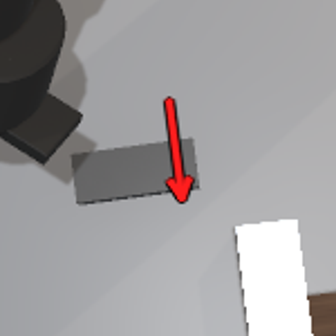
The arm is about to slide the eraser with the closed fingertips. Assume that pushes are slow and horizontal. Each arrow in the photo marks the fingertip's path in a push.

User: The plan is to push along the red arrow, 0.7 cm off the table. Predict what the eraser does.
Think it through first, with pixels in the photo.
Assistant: The push goes from (169, 101) to (181, 198).
In the photo, it goes mostly down.
The center of mass is at (135, 171).
The push's line passes right of the center of mass.
Pushing down, right of the center of mass, turns it clockwise.
Answer: It slides, and turns clockwise by about 40° (seen from above).
